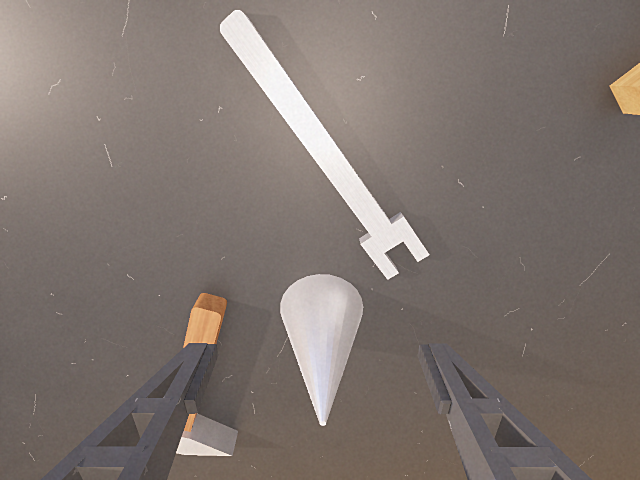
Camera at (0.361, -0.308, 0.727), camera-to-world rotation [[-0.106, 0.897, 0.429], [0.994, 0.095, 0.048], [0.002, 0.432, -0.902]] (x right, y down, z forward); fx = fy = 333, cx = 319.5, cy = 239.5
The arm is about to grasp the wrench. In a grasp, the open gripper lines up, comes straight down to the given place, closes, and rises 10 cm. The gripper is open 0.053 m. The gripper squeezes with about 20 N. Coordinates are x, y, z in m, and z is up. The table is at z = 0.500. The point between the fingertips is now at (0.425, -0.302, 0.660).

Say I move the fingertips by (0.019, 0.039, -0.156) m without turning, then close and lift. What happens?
It swings in the fingers, since they grip too far from its center of mass.

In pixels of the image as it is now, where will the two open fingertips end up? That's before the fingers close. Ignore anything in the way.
(333, 215) and (407, 215)

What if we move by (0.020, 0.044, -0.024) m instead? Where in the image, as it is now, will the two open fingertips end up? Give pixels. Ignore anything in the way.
(360, 352) and (506, 352)

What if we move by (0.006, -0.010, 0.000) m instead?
(180, 363) and (376, 363)

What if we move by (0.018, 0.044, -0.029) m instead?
(359, 337) and (501, 337)

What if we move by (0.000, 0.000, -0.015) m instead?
(231, 312) and (404, 312)
